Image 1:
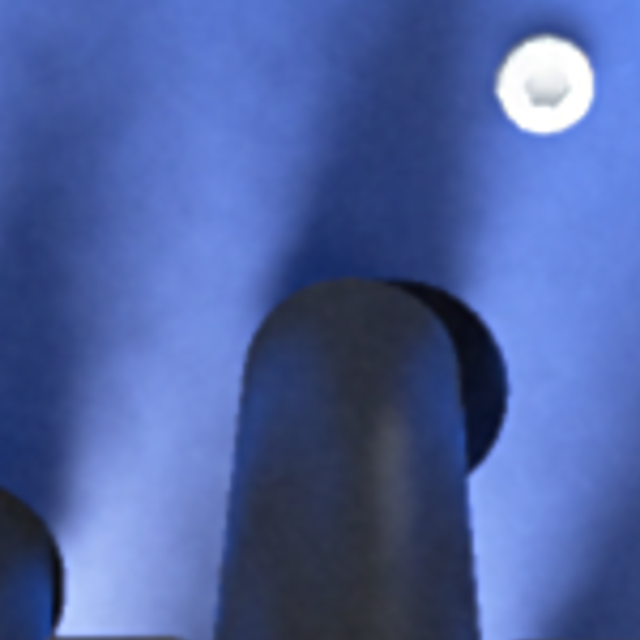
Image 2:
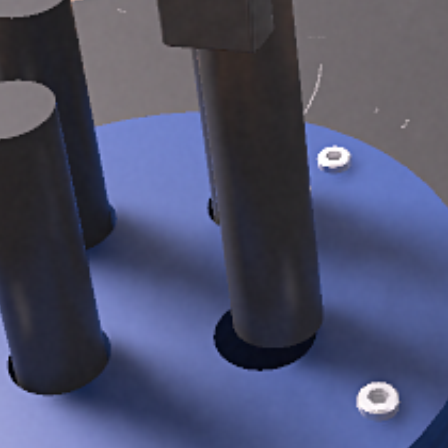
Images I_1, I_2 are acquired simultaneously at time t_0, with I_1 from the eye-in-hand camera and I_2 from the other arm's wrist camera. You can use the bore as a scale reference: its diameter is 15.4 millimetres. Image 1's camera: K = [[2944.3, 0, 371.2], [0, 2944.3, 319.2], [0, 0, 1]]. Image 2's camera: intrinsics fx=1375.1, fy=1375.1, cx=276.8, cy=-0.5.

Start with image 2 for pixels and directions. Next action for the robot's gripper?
Tilt the held round peg's rear end 6 deg toward the viewer, pivoting on its tip. Move the held round peg 2.2 mm to the left and 1.7 mm toward the viewer. Then guide it straight in.
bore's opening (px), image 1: (388, 395)
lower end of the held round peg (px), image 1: (350, 380)
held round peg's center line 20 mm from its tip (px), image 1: (349, 506)
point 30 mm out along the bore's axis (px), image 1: (443, 573)
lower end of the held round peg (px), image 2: (278, 318)
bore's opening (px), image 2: (265, 332)
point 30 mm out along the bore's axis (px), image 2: (245, 171)
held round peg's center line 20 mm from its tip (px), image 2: (265, 205)
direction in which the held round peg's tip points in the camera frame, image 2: [0.09, 0.91, 0.41]
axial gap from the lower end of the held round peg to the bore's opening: 0.8 mm
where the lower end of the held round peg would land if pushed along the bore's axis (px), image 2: (278, 322)
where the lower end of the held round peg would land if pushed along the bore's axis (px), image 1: (349, 376)
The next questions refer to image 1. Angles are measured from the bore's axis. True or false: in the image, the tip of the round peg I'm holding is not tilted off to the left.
True
